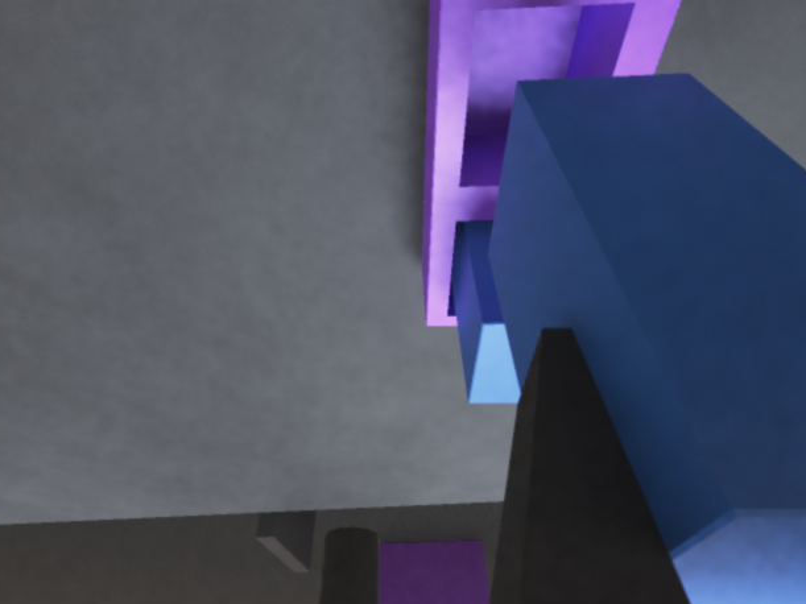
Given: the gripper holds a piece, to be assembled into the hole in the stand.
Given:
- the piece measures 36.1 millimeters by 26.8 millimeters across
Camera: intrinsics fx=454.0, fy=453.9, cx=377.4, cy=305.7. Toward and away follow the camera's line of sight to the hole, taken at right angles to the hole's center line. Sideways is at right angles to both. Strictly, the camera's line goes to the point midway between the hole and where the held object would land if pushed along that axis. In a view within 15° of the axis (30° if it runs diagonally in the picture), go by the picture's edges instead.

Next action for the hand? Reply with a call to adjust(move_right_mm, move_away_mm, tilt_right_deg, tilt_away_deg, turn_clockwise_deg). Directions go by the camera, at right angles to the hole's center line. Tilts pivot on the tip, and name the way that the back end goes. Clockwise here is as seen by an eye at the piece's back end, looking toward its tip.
adjust(-0.3, 1.0, 0, 0, 0)
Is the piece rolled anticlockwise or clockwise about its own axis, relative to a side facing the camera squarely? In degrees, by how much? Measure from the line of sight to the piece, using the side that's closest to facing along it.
Clockwise, 35°
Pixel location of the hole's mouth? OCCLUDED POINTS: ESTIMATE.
[534, 108]
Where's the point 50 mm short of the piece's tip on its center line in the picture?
[694, 412]
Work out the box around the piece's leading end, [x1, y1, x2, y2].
[487, 72, 687, 252]
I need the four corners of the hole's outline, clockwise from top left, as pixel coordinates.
[475, 10], [635, 2], [579, 183], [458, 187]
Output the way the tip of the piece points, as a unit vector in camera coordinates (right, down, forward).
[0.01, -0.73, 0.69]
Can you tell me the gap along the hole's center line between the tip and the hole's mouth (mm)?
32 mm
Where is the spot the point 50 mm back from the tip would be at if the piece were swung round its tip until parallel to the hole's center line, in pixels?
[694, 412]
